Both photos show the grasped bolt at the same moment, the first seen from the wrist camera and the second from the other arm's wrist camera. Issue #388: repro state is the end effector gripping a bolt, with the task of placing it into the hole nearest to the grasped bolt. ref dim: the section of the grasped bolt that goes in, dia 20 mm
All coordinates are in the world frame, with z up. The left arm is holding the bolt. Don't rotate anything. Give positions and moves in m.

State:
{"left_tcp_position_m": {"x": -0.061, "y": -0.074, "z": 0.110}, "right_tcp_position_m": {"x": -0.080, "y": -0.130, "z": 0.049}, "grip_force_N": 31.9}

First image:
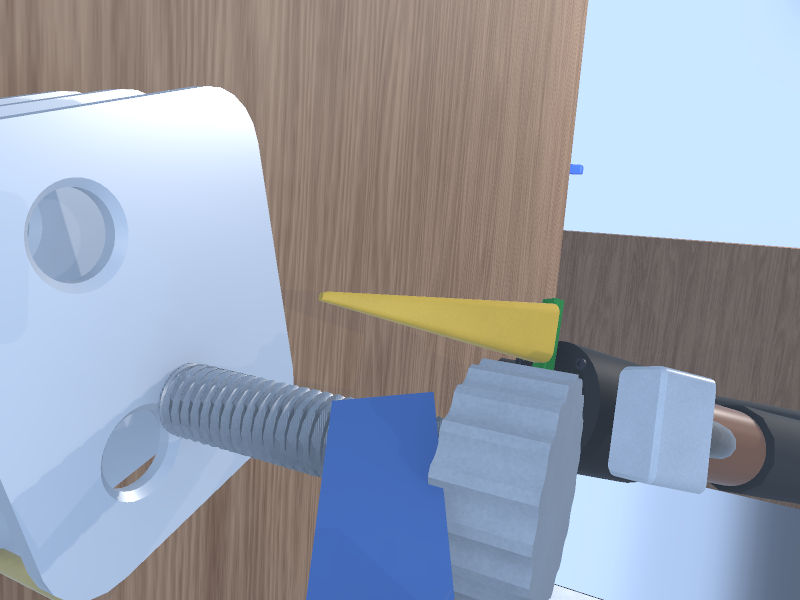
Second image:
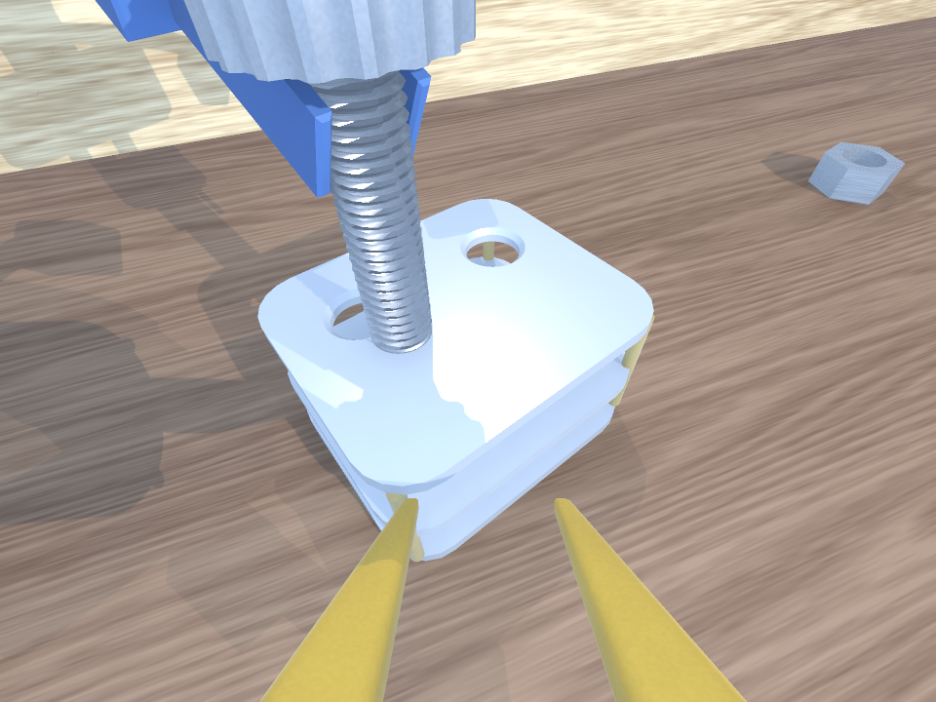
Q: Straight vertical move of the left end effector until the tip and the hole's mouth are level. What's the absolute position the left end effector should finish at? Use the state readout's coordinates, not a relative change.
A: {"x": -0.061, "y": -0.074, "z": 0.110}

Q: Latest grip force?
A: 31.9 N
